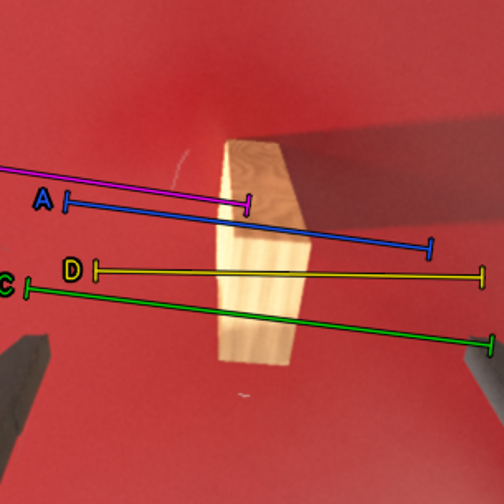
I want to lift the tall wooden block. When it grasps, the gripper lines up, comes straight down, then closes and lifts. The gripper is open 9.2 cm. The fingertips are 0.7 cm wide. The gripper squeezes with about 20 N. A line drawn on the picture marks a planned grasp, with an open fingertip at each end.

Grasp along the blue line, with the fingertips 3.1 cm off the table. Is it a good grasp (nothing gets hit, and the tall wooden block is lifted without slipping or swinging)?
Yes
